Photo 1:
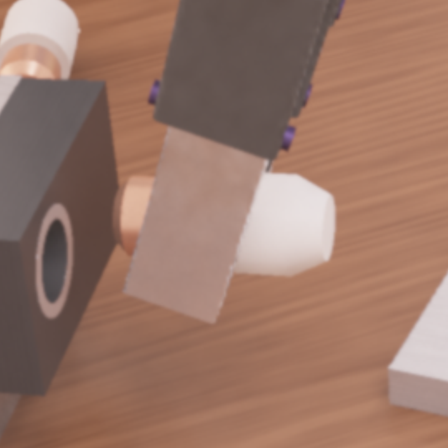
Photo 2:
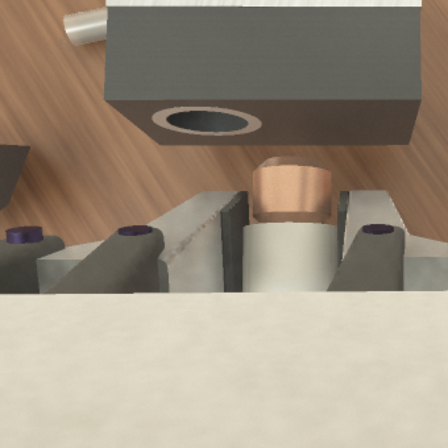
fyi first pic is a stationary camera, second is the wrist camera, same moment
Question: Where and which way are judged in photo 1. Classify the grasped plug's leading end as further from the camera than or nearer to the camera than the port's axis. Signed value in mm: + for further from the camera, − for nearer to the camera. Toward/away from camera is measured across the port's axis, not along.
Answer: 14.8
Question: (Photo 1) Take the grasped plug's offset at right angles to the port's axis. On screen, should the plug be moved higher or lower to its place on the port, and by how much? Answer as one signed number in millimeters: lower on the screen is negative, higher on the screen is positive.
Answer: -9.9 mm
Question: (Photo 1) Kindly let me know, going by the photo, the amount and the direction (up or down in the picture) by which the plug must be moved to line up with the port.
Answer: Down, 9.9 mm
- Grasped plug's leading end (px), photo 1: [121, 215]
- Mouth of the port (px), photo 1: [54, 261]
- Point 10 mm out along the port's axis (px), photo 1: [103, 264]
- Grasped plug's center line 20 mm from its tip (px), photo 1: [217, 221]
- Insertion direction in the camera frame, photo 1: [-0.97, -0.07, 0.22]
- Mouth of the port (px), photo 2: [207, 121]
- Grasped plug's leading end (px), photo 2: [292, 162]
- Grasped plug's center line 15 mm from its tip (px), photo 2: [292, 233]
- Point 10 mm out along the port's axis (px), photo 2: [206, 168]
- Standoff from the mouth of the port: 8.6 mm
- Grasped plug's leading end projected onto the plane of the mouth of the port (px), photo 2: [293, 122]
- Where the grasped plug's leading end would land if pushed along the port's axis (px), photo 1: [80, 212]
